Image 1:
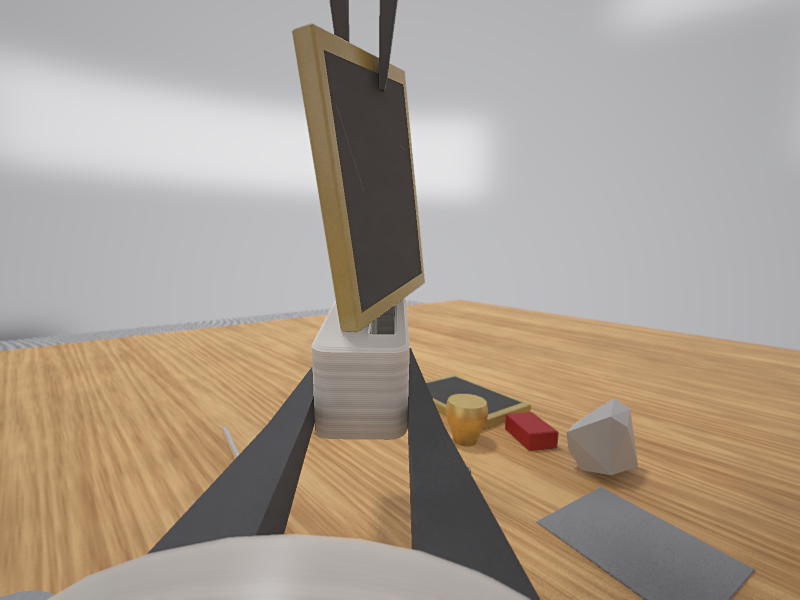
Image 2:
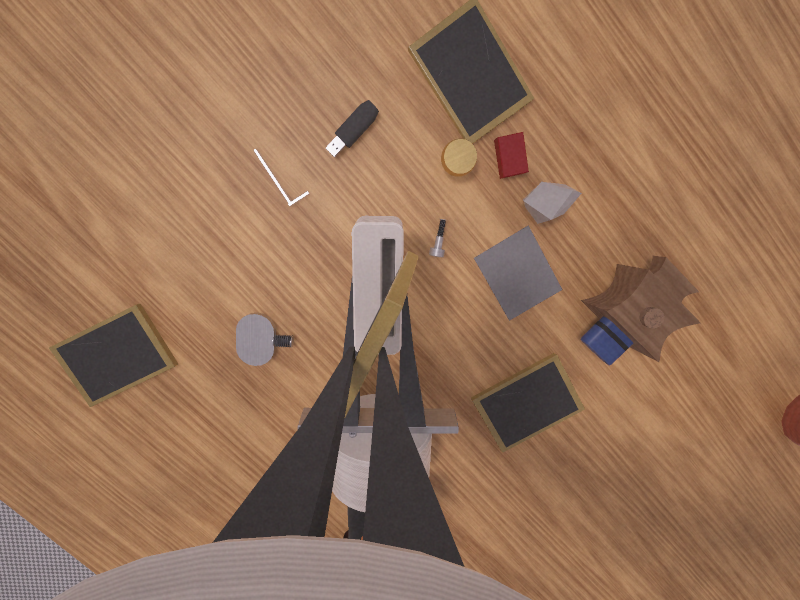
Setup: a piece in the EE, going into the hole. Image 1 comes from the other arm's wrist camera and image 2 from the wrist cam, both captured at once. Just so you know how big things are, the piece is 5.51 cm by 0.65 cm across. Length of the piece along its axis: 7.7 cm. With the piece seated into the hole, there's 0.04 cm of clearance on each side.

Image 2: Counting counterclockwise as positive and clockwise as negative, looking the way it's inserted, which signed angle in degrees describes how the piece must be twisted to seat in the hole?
25°
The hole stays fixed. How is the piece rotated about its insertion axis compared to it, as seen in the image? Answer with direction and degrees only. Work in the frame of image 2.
clockwise 25 degrees
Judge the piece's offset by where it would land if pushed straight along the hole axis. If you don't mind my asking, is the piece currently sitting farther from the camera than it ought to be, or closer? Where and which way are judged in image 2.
farther
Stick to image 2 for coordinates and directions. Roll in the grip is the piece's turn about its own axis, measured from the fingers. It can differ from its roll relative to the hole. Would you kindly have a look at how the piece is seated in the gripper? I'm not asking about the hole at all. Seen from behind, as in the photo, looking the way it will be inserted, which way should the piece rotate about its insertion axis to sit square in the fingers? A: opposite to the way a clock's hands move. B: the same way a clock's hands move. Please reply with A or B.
A
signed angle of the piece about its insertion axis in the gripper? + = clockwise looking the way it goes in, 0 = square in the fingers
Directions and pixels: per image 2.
+25°
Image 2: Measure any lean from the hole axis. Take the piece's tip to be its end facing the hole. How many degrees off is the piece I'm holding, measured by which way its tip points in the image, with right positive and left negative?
8°
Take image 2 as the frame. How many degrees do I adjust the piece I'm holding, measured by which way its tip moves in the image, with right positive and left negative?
-8°
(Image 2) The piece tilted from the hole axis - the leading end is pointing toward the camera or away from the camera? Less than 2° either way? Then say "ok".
ok
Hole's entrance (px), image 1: (384, 306)
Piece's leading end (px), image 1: (389, 303)
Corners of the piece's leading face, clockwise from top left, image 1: (341, 331), (411, 283), (424, 283), (358, 332)
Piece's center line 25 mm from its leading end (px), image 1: (380, 231)
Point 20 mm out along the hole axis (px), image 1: (385, 250)
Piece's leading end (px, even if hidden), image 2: (391, 297)
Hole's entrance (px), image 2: (388, 290)
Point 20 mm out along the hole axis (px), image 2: (387, 302)
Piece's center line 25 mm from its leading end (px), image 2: (384, 314)
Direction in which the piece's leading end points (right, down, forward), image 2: [0.11, -0.33, 0.94]
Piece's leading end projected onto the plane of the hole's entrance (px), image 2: (391, 296)
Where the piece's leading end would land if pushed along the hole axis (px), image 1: (389, 309)
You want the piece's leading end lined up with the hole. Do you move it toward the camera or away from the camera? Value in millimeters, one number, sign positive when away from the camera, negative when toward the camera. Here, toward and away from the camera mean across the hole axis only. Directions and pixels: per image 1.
3.6
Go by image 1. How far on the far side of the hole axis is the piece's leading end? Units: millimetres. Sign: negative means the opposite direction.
-3.6
